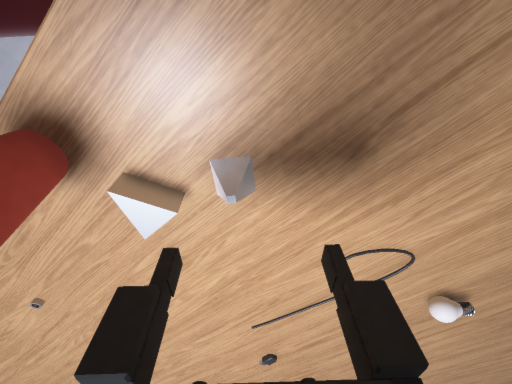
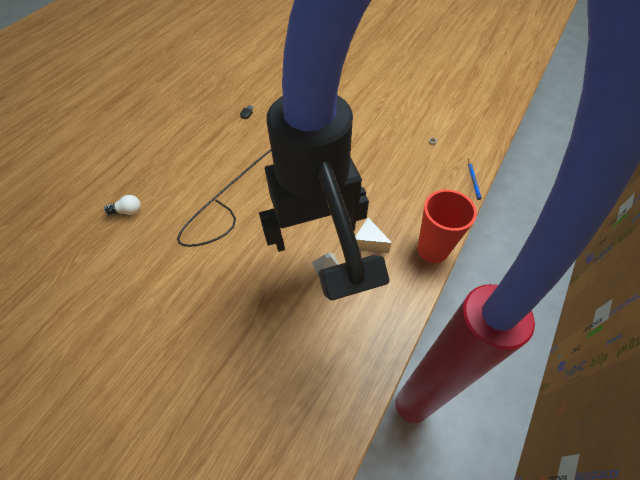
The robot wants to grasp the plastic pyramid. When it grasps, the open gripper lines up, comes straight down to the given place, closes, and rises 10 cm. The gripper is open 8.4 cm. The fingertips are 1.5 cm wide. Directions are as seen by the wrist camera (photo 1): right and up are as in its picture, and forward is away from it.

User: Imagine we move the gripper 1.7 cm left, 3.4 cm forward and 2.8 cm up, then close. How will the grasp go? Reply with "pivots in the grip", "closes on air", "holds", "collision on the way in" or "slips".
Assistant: closes on air
